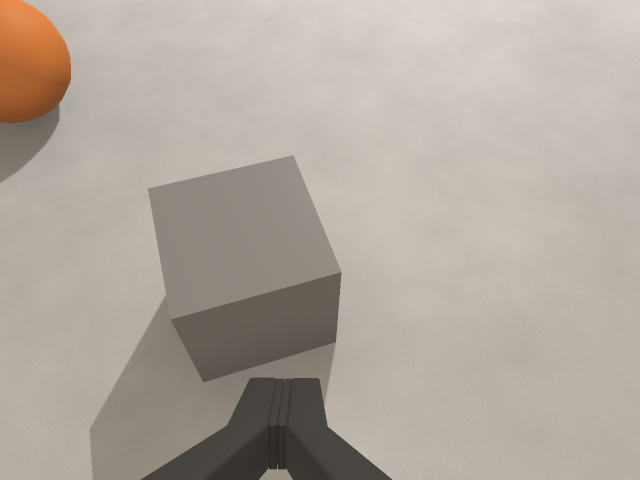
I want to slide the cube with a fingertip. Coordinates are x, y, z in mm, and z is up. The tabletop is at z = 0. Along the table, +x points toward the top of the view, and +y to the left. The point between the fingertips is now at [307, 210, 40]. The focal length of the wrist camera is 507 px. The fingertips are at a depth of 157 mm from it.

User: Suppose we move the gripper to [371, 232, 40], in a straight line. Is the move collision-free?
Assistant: No

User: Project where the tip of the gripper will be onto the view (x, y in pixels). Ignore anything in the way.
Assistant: [234, 229]
